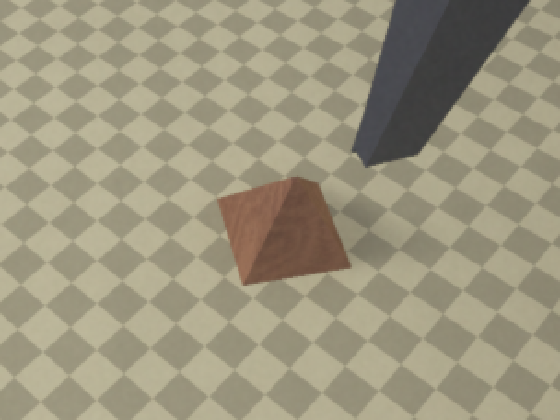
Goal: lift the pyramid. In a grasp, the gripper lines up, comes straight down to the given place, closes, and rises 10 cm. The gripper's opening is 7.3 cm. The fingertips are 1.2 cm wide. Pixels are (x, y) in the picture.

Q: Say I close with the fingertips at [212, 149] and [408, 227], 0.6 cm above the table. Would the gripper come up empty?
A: Yes.
